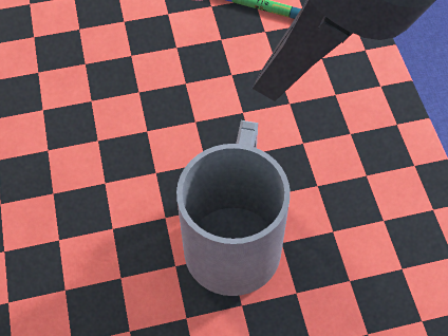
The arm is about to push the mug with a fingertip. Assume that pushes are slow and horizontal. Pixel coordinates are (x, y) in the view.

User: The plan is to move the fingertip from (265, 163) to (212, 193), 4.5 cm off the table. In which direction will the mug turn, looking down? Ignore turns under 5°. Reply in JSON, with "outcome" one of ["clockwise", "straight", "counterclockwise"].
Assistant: {"outcome": "counterclockwise"}
